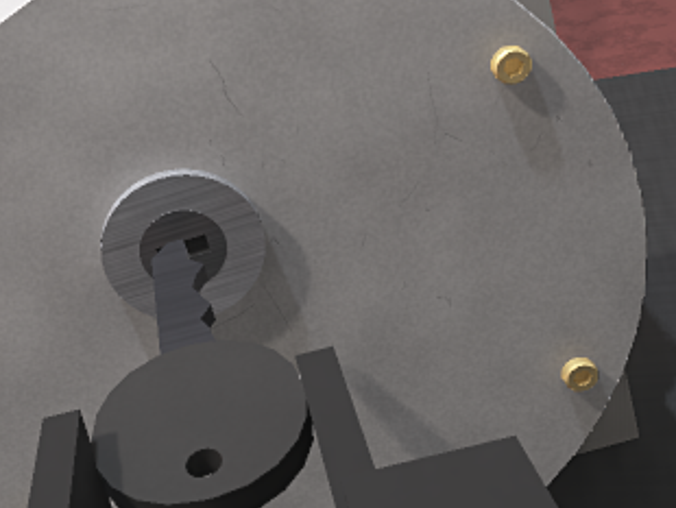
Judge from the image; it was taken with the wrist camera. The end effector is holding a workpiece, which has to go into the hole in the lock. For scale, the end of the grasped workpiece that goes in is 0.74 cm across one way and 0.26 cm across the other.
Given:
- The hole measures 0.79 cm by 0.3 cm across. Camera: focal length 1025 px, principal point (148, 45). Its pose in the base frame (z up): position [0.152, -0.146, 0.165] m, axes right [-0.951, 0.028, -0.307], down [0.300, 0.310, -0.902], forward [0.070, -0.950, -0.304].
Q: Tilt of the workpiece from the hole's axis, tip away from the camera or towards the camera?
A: Towards

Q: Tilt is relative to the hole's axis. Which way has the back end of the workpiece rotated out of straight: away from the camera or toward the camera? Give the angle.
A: Away from the camera, 3°

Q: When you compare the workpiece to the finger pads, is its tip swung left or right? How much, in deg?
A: 1° left

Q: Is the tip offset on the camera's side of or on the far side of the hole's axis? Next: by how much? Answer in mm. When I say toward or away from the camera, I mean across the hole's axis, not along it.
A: 3.5 mm to the camera's side

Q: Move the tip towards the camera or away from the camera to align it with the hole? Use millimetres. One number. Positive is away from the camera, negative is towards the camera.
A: +3.5

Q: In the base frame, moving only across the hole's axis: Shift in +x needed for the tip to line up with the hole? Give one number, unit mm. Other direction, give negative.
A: -0.1

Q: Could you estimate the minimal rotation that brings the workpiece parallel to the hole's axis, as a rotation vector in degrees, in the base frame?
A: [3, 0, 0]

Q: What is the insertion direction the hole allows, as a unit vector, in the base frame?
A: [0.00, -1.00, 0.00]

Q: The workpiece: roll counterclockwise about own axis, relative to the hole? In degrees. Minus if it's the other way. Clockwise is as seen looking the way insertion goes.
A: -2

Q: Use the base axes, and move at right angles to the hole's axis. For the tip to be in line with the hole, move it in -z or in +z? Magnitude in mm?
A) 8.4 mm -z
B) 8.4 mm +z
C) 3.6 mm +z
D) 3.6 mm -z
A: D
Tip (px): (177, 248)
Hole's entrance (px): (183, 249)
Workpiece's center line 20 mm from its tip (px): (188, 331)
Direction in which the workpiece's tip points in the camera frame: [-0.05, -0.35, 0.93]
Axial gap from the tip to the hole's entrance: 5.5 mm
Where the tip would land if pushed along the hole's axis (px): (175, 230)
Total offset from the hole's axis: 3.6 mm
